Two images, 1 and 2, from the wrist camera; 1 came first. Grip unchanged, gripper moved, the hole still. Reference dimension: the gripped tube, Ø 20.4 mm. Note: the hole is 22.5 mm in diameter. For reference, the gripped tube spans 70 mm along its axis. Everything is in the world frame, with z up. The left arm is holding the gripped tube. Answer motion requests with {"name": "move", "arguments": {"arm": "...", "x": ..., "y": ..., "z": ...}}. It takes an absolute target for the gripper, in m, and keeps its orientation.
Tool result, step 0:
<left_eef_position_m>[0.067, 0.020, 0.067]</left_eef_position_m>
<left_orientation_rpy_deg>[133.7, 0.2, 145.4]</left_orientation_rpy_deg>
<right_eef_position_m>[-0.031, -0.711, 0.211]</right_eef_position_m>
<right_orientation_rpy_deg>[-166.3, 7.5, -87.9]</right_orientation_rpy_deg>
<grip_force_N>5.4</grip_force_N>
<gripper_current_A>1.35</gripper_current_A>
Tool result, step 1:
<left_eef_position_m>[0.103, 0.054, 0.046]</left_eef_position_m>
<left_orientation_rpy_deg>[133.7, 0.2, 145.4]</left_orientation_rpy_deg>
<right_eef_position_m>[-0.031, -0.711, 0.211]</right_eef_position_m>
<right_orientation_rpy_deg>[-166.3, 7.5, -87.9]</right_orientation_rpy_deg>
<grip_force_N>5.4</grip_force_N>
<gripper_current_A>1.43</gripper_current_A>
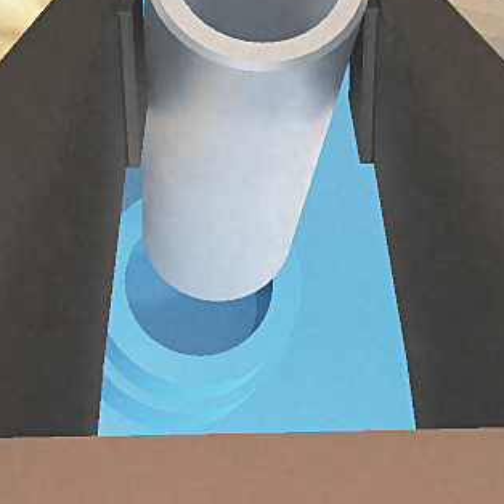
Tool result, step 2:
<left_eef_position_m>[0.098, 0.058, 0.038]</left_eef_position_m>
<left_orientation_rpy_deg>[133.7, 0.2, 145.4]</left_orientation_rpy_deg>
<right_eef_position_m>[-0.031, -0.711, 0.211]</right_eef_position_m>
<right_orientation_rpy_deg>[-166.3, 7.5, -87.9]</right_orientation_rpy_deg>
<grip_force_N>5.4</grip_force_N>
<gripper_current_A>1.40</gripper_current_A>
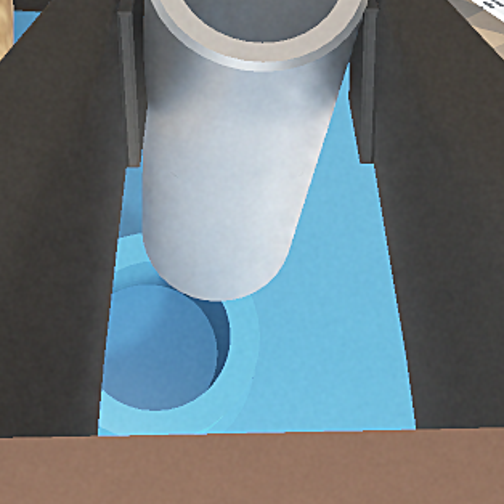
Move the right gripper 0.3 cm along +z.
{"name": "move", "arguments": {"arm": "right", "x": -0.031, "y": -0.711, "z": 0.214}}

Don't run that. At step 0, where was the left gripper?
[0.067, 0.020, 0.067]
